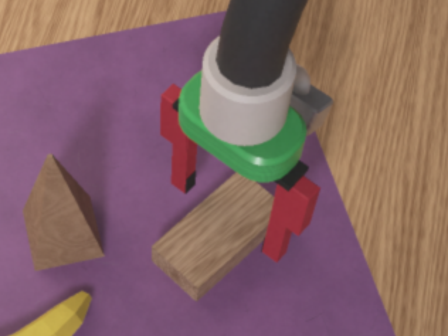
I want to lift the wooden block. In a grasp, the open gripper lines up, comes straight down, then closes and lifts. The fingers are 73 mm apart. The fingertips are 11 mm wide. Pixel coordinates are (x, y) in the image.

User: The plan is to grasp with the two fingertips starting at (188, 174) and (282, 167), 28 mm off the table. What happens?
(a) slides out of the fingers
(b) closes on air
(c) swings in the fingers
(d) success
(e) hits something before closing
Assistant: b
